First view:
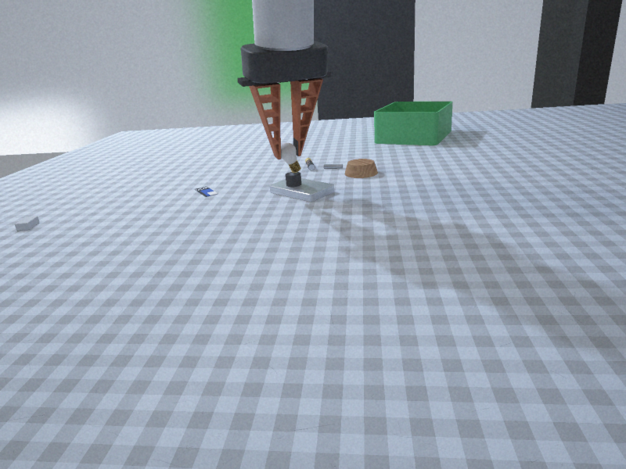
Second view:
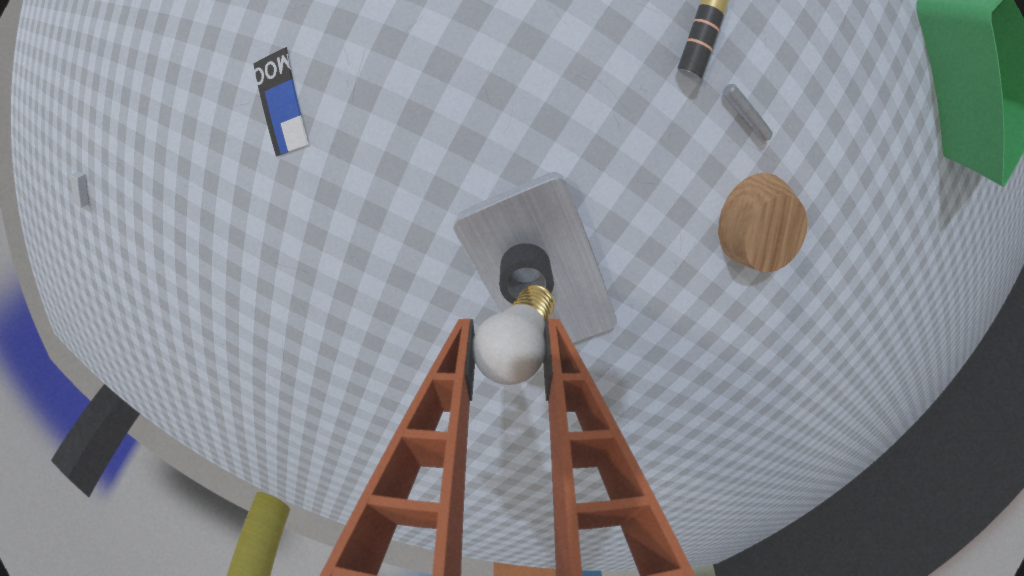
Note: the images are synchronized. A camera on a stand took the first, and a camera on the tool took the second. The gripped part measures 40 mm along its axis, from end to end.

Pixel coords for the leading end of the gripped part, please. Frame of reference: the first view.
(296, 170)

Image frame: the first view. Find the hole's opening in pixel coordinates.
(293, 173)

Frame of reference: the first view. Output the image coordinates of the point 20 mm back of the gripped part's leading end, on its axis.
(290, 157)

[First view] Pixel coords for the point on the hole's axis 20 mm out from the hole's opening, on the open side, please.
(291, 159)

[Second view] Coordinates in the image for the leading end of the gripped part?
(537, 300)

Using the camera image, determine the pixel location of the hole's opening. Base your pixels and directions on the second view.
(526, 284)

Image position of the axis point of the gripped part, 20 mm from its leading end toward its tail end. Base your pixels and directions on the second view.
(518, 331)

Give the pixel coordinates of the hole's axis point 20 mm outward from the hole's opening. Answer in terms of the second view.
(528, 316)

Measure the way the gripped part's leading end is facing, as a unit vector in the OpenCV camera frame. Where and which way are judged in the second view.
[0.37, -0.49, 0.79]

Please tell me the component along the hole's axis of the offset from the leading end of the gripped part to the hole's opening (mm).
5

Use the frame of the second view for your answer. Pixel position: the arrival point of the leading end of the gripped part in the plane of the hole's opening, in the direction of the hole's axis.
(537, 293)

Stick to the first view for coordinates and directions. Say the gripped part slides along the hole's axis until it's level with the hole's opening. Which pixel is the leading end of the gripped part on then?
(296, 173)

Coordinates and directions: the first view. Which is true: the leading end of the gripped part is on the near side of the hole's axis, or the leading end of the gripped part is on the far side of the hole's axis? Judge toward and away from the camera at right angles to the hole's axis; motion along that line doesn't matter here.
near side

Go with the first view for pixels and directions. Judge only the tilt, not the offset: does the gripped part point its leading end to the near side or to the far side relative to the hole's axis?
far side

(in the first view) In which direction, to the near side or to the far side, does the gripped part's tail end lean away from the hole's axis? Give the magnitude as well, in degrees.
8° to the near side

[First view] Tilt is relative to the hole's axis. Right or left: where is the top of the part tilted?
left
